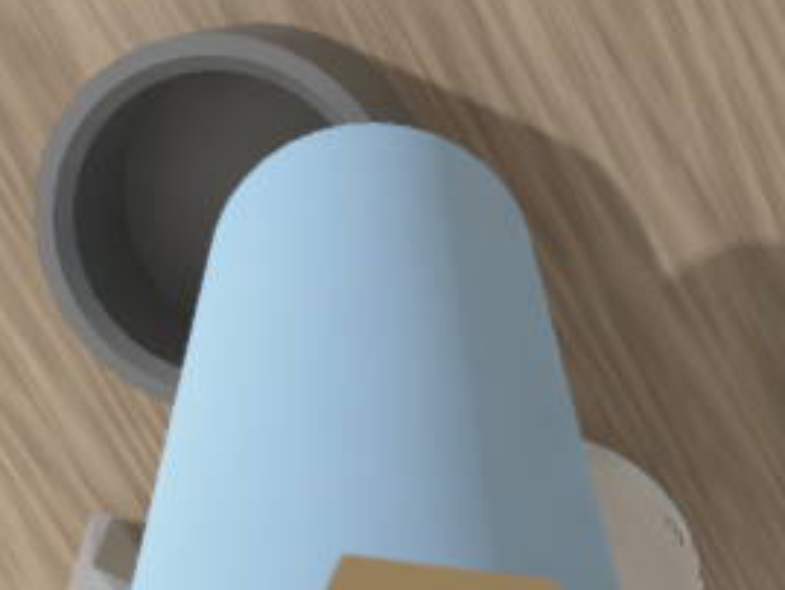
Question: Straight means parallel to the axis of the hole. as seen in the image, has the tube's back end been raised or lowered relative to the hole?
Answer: it's been lowered.

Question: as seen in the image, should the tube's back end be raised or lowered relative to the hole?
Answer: it should be raised.

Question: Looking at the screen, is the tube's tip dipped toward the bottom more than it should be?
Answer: No

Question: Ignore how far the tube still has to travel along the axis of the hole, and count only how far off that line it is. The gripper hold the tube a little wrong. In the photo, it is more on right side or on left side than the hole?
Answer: Right side

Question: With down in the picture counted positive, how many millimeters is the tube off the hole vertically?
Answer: 4 mm

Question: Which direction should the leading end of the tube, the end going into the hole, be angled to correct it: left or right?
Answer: right

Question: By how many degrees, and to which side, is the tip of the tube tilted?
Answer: 10.7° to the left
